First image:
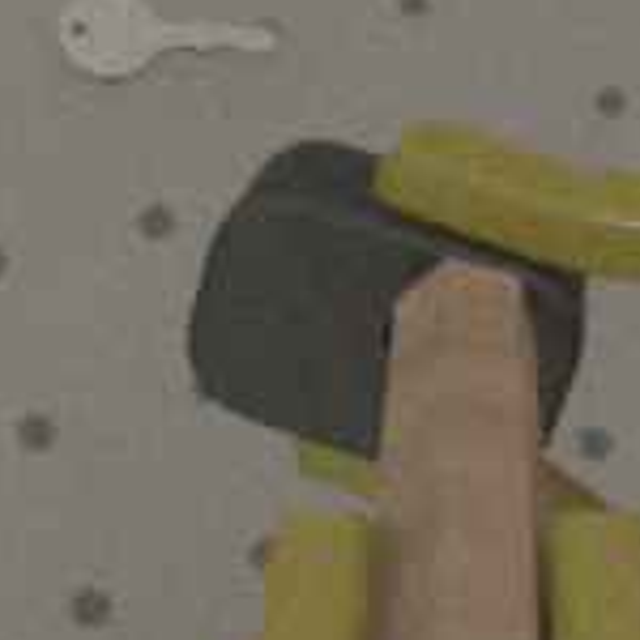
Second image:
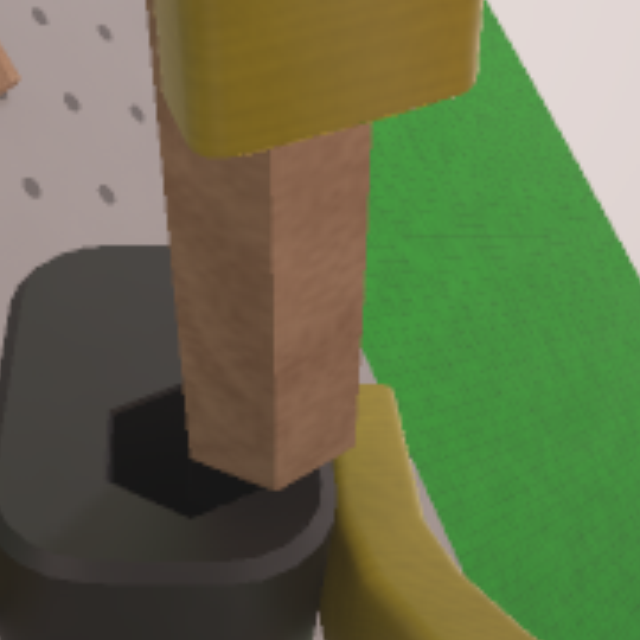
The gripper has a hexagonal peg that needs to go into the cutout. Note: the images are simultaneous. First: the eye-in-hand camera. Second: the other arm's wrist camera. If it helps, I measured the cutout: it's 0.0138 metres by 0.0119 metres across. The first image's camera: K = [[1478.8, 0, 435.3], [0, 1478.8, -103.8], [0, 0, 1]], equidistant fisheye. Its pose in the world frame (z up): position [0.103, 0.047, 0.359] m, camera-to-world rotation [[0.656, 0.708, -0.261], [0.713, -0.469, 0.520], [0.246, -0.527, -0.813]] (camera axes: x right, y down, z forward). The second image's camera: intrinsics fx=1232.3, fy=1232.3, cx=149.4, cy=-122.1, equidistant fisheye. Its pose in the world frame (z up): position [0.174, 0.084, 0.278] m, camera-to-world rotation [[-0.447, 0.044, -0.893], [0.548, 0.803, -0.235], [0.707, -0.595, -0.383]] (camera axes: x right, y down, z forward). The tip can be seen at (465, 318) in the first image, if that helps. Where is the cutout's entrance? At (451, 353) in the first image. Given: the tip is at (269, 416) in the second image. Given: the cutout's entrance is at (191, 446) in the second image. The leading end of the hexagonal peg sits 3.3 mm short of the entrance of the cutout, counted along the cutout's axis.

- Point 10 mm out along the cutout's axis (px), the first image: (439, 400)
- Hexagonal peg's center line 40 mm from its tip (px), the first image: (462, 603)
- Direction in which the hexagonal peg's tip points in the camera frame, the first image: [0.02, -0.25, 0.97]
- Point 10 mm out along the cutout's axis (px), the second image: (194, 350)
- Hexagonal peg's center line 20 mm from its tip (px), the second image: (265, 224)
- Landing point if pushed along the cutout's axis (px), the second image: (266, 445)
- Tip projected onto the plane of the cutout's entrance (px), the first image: (468, 304)
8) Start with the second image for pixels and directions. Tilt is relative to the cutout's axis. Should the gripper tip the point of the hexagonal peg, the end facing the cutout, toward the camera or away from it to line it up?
Toward the camera
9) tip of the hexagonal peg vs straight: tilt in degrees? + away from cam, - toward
+7°
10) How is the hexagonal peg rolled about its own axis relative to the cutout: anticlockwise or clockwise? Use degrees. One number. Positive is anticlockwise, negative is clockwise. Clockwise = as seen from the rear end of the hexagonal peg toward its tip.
1
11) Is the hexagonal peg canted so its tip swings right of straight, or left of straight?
Right
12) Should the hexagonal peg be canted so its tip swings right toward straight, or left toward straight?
Left
